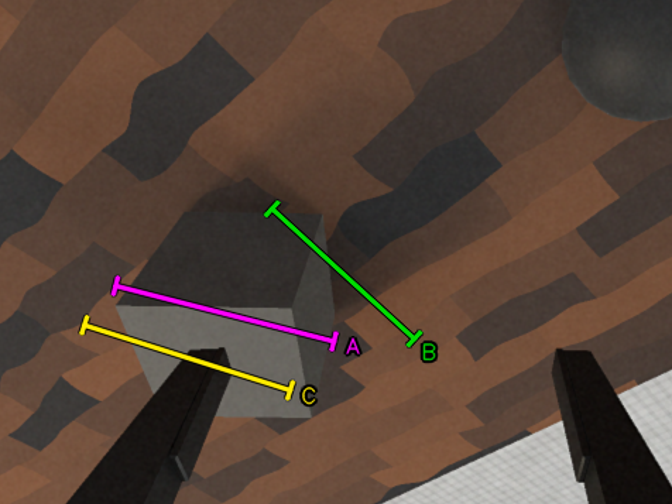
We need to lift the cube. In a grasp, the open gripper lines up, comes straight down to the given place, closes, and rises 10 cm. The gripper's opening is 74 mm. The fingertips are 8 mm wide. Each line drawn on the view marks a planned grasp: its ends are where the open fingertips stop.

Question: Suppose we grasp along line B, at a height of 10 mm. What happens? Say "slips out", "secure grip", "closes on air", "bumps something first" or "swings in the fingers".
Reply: slips out
